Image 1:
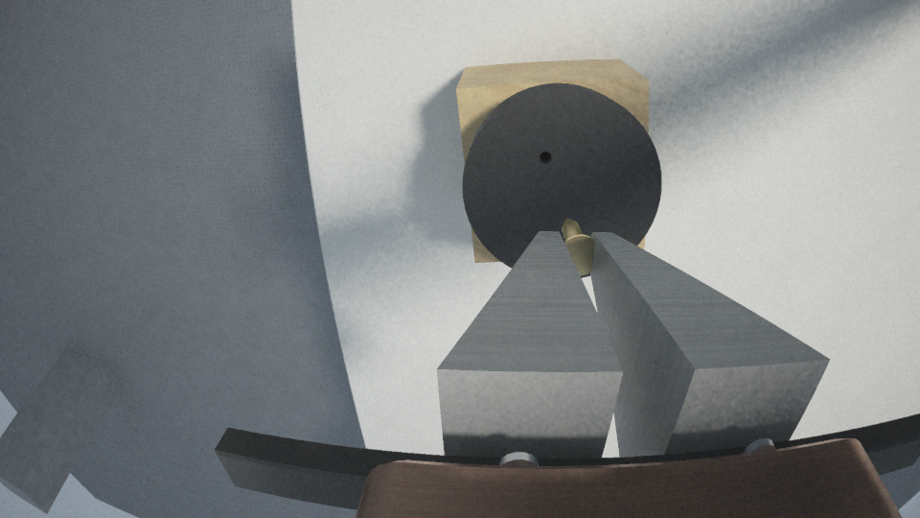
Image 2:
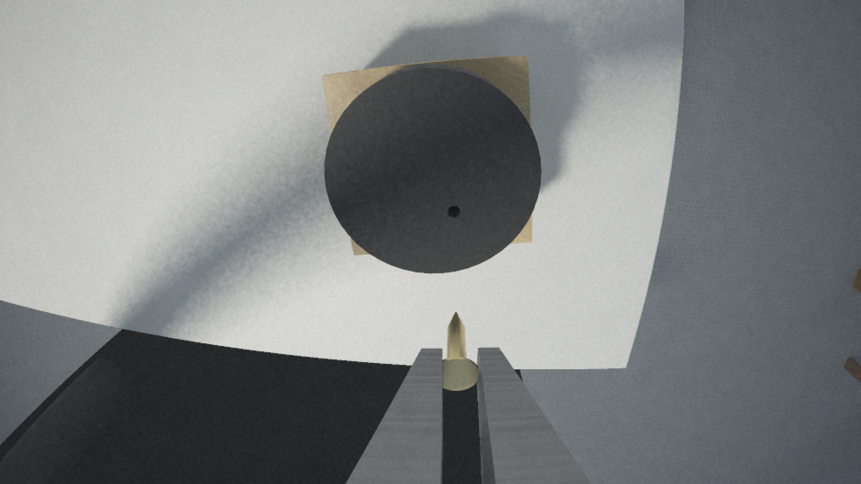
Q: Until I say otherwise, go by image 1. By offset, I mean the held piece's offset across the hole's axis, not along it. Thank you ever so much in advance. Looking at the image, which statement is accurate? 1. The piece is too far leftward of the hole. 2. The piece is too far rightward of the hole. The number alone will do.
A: 2
